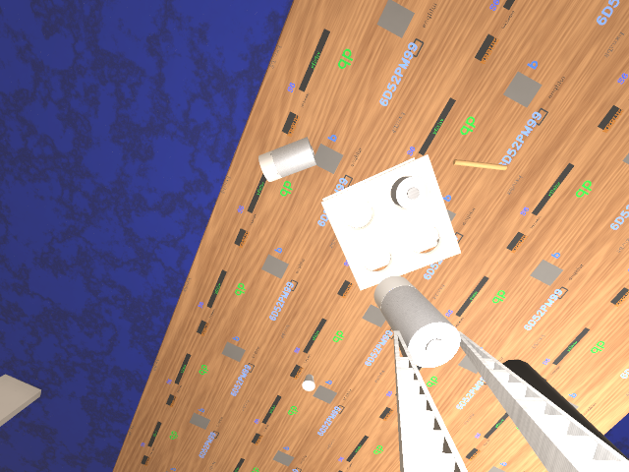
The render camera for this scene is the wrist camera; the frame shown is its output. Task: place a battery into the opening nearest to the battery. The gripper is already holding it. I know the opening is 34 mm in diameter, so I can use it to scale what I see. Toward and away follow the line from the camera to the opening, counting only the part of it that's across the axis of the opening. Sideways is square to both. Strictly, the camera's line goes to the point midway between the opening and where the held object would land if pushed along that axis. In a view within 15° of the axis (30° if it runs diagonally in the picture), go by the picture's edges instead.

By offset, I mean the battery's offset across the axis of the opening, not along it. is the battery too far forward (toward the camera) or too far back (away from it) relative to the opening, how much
too far back, 2.9 mm
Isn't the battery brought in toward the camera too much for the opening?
No
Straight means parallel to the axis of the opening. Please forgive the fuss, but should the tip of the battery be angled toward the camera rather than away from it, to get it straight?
No
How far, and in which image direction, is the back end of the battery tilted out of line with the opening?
6.6° to the right
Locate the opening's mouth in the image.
x=376, y=258
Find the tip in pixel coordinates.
x=392, y=293
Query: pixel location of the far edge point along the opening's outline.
x=382, y=270
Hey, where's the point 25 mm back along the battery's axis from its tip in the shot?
x=406, y=310
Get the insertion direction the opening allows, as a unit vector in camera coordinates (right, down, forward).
[0.07, -0.24, 0.97]
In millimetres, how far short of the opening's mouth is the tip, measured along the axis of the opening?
Hard to tell at this size: probably 62 to 91 mm. A closer look would help.
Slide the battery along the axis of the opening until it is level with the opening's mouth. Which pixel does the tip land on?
x=375, y=261
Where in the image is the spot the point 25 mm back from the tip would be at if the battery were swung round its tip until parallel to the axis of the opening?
x=401, y=309
